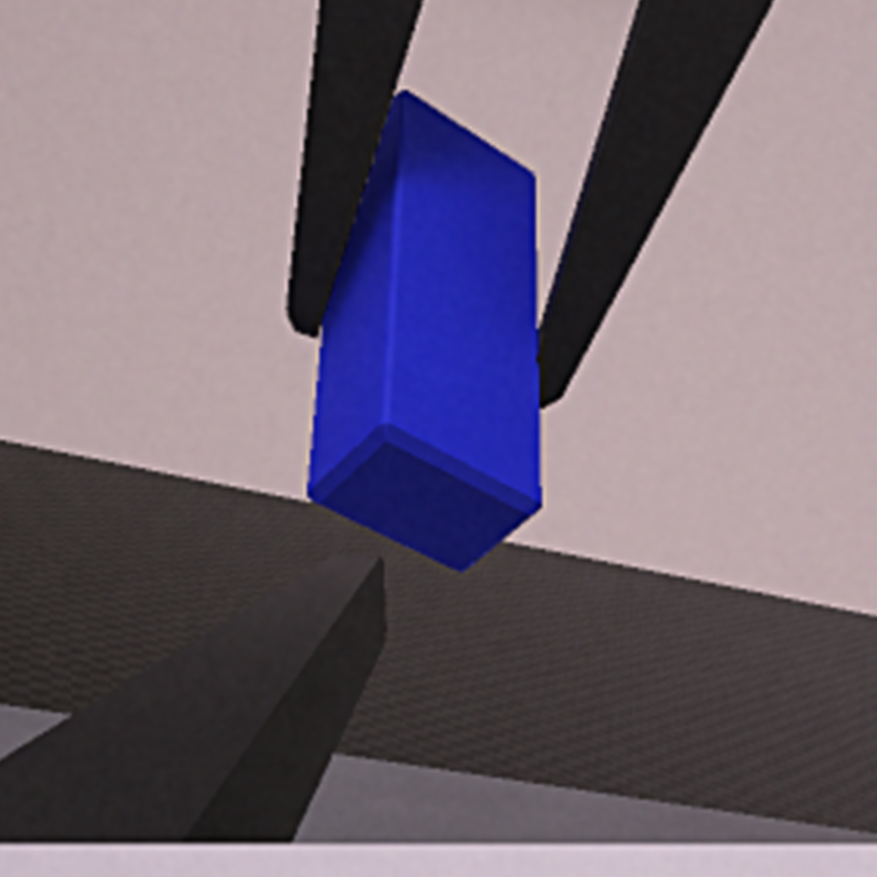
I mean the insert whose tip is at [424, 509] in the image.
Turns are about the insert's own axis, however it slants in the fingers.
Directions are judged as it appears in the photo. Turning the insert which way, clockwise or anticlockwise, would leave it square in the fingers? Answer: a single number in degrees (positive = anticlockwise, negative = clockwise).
22

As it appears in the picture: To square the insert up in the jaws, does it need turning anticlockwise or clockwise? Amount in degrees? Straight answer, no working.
22° anticlockwise

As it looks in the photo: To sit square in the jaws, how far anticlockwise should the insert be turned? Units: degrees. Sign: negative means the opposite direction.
22

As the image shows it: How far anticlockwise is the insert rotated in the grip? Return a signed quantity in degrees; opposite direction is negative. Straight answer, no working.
-22
